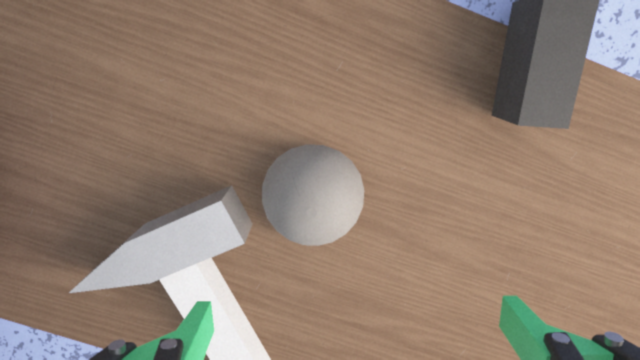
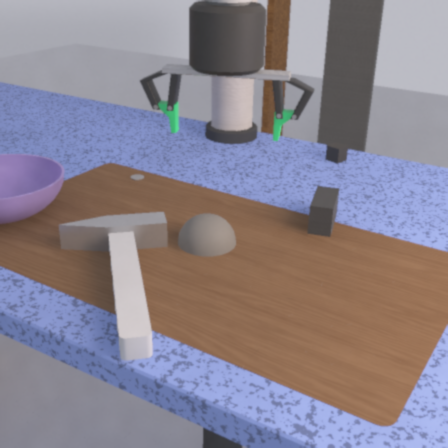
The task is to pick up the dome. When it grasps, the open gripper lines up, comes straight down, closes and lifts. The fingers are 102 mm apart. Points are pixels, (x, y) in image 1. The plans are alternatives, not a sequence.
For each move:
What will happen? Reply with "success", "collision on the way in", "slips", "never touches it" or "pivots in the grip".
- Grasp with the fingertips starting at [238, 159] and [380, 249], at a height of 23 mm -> slips
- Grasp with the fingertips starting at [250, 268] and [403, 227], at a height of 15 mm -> slips
